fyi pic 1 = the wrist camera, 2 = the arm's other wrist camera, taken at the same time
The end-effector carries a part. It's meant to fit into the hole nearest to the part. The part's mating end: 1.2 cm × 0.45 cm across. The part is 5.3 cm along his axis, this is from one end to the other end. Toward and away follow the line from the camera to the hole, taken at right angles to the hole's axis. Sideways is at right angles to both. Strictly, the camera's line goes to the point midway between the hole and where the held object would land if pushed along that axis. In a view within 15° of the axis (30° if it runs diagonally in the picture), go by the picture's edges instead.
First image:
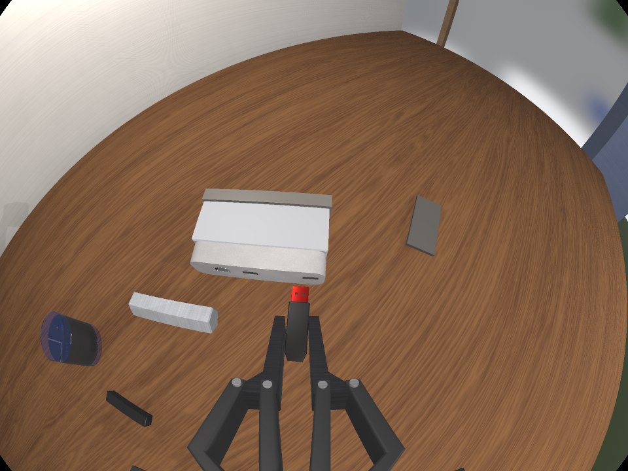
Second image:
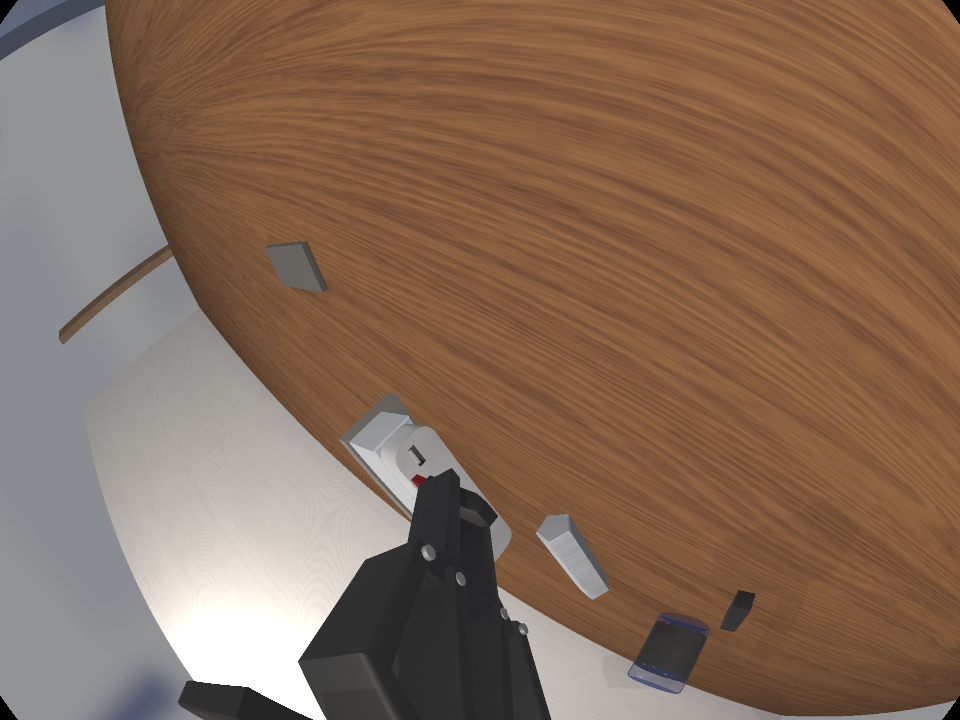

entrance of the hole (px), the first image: [310, 278]
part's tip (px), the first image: [300, 287]
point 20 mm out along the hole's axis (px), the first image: [308, 302]
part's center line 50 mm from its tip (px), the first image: [295, 356]
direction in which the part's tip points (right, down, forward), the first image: [0.06, -0.86, 0.50]
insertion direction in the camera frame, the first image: [0.06, -0.88, 0.47]
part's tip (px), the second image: [420, 484]
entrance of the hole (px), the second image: [416, 455]
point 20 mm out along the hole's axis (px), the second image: [437, 462]
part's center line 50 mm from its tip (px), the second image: [482, 512]
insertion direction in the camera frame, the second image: [-0.65, 0.06, 0.76]
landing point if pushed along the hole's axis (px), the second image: [409, 479]
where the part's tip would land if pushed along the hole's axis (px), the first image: [302, 272]

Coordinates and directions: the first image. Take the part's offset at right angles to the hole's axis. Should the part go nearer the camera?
No

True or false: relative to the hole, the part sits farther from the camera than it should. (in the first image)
False

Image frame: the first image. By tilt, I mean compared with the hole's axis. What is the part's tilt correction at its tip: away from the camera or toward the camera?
The tip needs 2° toward the camera.

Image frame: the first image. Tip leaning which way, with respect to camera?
Away from the camera.

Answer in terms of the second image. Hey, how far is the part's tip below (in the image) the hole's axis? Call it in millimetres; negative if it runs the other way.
14
